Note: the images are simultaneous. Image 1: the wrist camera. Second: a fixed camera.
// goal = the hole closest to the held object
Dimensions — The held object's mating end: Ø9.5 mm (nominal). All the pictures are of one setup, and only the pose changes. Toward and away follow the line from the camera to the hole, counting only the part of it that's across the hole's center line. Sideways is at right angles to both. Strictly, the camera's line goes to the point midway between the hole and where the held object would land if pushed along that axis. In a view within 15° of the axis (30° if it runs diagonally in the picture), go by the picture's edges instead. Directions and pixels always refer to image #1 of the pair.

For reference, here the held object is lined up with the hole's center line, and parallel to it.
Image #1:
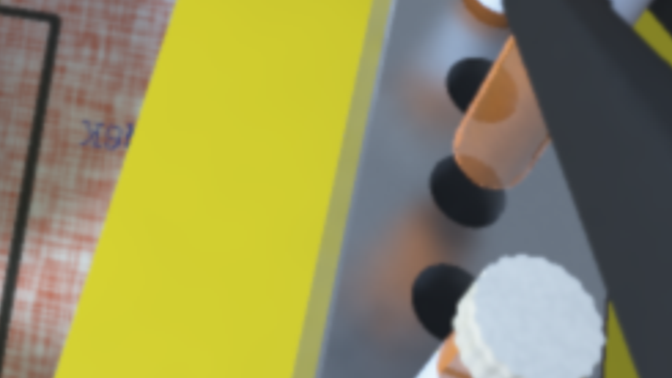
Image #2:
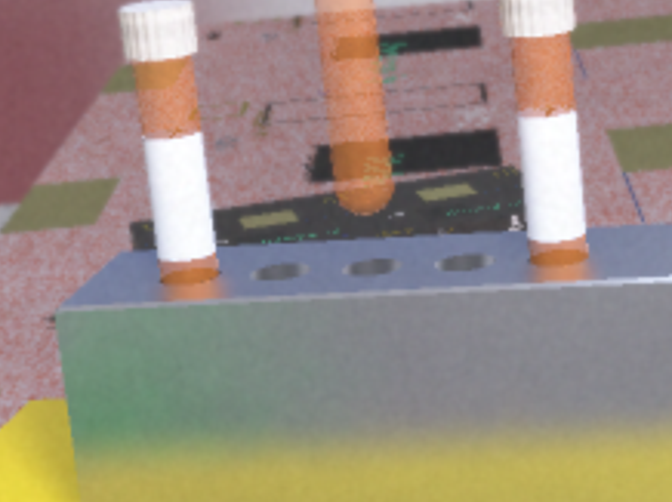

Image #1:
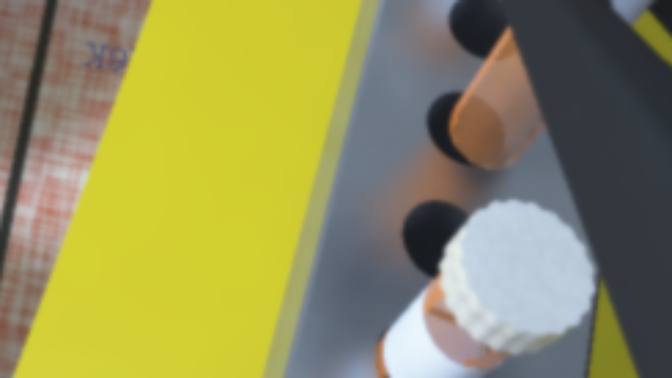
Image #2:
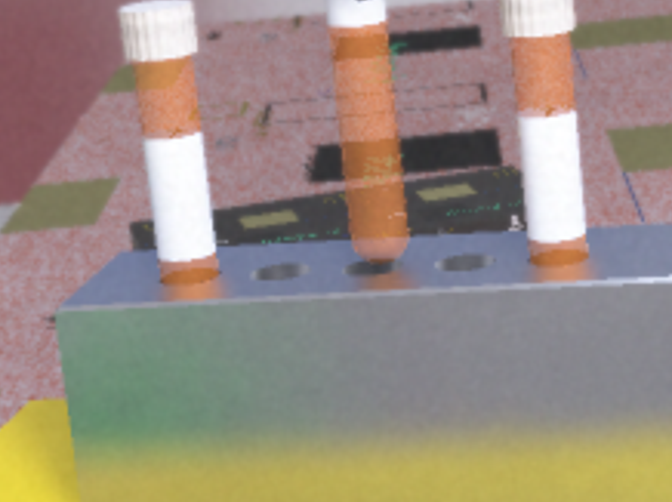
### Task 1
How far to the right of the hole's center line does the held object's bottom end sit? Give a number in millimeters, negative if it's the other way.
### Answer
1
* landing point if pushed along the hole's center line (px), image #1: (479, 142)

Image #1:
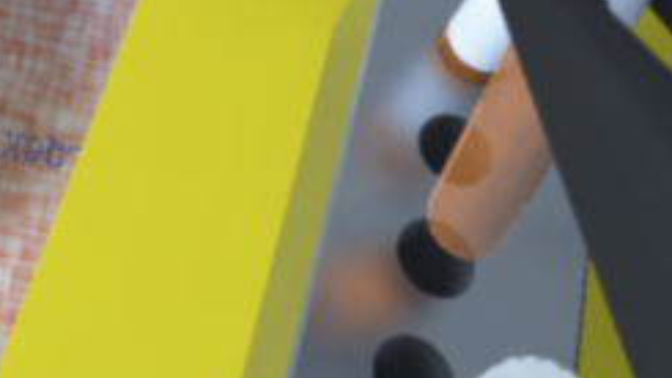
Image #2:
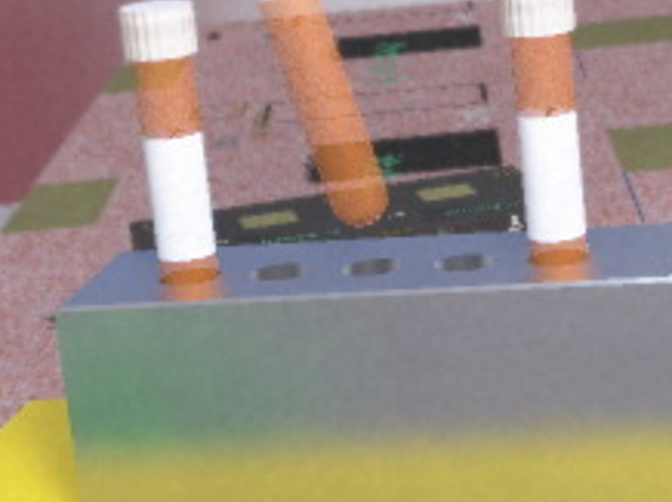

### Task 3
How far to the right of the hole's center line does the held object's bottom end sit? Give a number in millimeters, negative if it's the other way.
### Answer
0
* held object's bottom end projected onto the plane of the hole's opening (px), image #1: (436, 257)

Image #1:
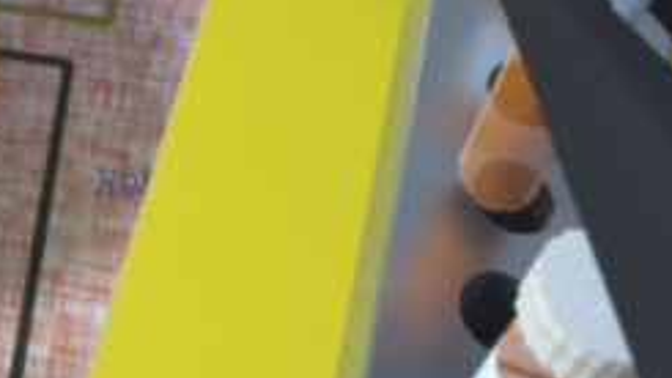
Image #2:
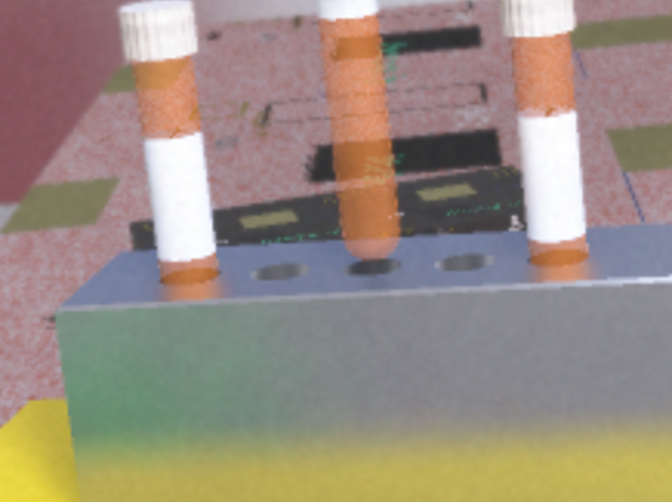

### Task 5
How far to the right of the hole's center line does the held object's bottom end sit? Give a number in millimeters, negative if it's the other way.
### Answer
-3
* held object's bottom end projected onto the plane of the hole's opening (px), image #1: (485, 195)
